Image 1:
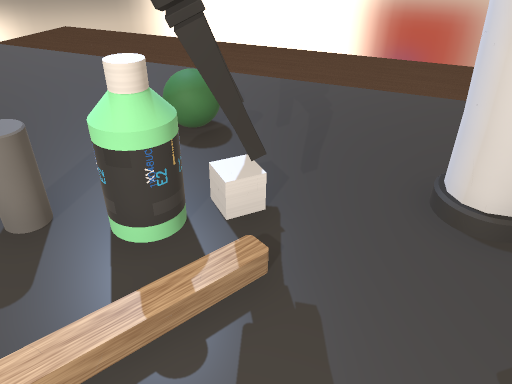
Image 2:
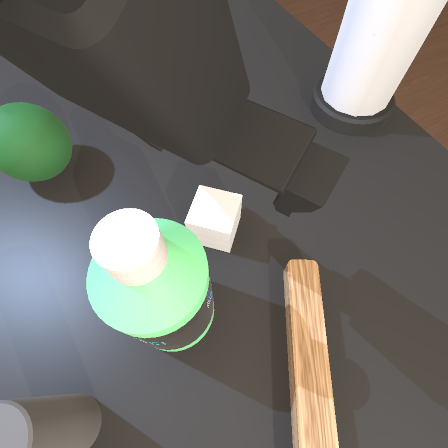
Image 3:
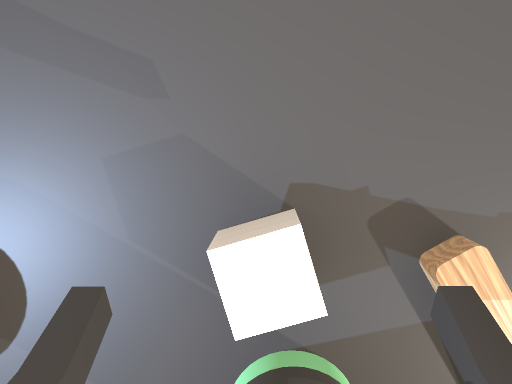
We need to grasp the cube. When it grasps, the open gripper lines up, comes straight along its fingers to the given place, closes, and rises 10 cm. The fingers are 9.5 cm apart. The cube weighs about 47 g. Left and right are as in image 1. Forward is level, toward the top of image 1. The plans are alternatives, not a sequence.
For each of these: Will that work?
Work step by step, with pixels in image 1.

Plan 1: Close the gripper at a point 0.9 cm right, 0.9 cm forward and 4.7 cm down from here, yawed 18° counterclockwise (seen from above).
Open fingertips: (233, 148) and (285, 196)
Their height above the table: 3.0 cm
Way in: clear.
The fingers overlap it by 1.1 cm from their tips.
Width at the pads: 3.7 cm
Once gripped, the pads press on it head-on.
Weight: about 47 g
Center of mass: (237, 186)
The pads can hold that.
Answer: Yes.

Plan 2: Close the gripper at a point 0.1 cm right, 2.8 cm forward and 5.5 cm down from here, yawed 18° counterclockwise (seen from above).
Open fingertips: (226, 148) and (273, 192)
Their height above the table: 2.1 cm
Way in: clear.
The fingers overlap it by 2.1 cm from their tips.
Width at the pads: 3.8 cm
Once gripped, the pads press on it about 5° from head-on.
Weight: about 47 g
Center of mass: (237, 186)
The pads can hold that.
Answer: Yes.
